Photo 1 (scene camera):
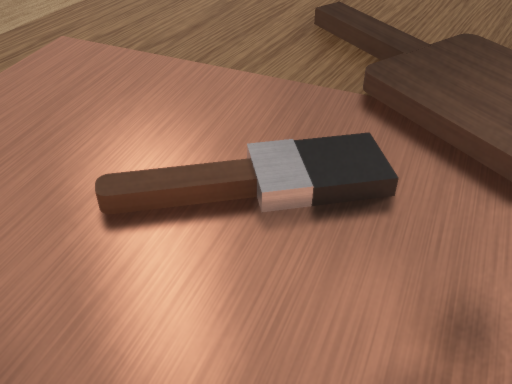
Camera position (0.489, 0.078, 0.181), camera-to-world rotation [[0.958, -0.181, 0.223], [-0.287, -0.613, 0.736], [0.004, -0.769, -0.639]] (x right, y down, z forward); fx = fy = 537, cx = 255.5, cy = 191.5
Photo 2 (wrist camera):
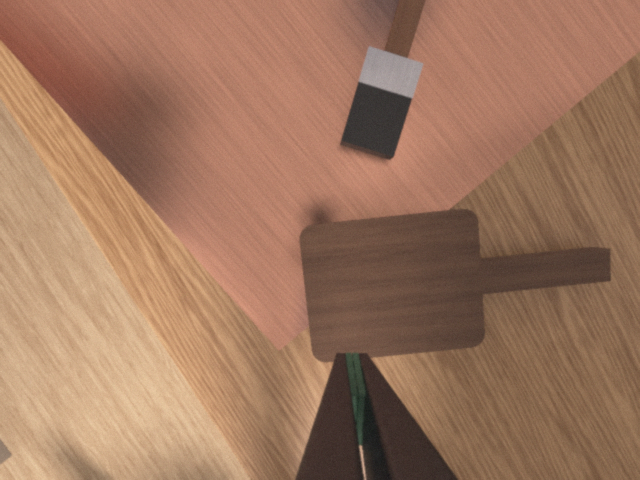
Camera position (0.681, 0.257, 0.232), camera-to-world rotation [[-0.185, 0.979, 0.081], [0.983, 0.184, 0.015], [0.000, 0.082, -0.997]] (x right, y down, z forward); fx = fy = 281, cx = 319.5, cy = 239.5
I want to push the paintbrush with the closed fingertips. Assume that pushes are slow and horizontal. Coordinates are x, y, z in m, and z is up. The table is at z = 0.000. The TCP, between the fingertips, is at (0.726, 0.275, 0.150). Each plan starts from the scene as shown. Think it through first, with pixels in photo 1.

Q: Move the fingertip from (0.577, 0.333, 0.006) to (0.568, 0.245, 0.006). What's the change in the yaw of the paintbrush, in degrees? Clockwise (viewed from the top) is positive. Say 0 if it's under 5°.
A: Center of mass: (267, 175)
Path: (273, 128) to (312, 229)
Looking along the push, its line passes 0.013 m left of the center of mass.
Pushing on the left turns it clockwise.
Answer: 44

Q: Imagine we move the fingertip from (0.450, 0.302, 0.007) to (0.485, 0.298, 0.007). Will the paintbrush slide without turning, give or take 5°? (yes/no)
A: Center of mass: (267, 175)
Path: (50, 198) to (122, 190)
The line of the push goes through the center of mass.
That leaves almost no lever to turn it.
Answer: yes

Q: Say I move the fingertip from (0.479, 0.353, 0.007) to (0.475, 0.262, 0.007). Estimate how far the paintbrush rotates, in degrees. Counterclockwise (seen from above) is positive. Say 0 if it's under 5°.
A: Center of mass: (267, 175)
Path: (102, 134) to (108, 242)
Looking along the push, its line passes 0.083 m right of the center of mass.
Pushing on the right turns it counterclockwise.
Answer: 27
